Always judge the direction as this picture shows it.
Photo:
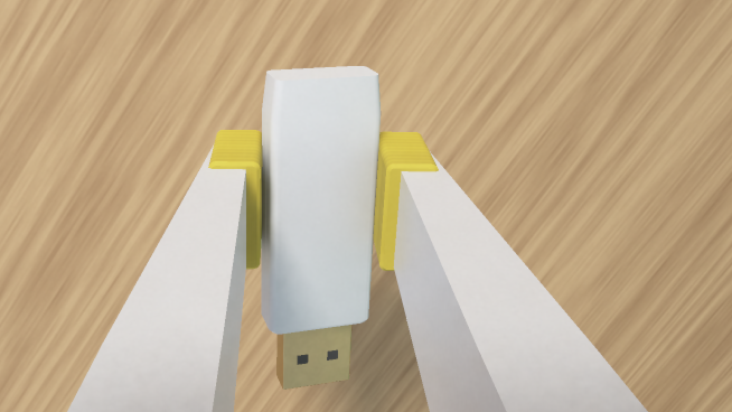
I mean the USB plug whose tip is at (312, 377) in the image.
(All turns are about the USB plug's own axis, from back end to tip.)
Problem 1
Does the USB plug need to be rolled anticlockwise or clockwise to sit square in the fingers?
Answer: clockwise
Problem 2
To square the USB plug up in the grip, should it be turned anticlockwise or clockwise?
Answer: clockwise
